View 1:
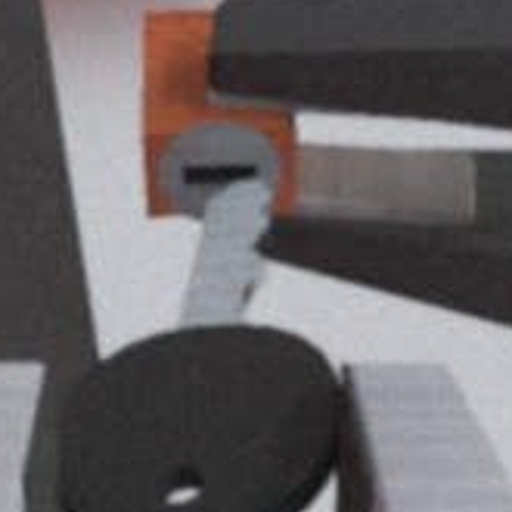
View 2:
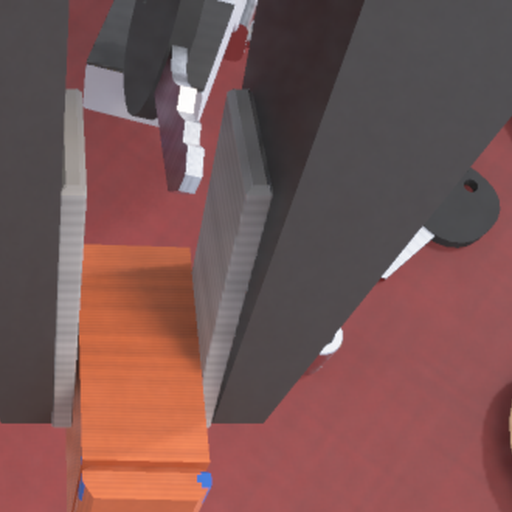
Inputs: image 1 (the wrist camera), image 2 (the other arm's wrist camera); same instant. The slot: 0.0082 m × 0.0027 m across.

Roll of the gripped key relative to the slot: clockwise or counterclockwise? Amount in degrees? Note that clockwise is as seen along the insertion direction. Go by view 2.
counterclockwise, 11°

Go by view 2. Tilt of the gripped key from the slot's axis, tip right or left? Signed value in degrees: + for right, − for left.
2

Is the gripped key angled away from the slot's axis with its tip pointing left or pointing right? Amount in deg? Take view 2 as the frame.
right, 2°

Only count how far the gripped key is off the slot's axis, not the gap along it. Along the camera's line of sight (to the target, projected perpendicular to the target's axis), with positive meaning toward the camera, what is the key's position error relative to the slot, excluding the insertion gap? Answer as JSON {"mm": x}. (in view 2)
{"mm": 1}

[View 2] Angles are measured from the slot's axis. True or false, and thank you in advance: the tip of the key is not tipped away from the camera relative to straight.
True

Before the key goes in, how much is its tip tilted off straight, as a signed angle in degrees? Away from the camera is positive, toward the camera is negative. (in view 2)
-10°

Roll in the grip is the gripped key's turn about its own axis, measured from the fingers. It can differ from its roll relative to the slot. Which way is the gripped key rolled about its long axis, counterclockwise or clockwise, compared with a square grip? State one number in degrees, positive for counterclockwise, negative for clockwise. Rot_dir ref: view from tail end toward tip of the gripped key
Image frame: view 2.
12

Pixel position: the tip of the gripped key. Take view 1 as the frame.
[251, 188]

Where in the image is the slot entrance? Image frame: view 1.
[220, 174]

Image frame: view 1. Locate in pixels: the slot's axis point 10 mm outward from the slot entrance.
[222, 231]

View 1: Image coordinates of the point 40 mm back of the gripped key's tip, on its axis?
[185, 482]

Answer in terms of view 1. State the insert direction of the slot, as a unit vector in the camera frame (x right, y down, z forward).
[-0.01, -0.70, 0.71]

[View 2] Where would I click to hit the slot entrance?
[122, 296]

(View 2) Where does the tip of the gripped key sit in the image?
[190, 184]

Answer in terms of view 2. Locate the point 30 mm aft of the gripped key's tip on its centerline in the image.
[165, 35]

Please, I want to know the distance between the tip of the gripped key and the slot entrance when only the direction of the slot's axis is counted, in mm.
13 mm

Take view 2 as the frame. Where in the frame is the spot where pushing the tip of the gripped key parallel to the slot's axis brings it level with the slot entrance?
[199, 281]

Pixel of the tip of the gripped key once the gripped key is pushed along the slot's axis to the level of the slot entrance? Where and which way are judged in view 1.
[246, 113]

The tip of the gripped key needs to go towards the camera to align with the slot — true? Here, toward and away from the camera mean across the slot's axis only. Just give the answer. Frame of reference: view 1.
no

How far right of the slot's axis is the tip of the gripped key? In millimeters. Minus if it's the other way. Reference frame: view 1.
3
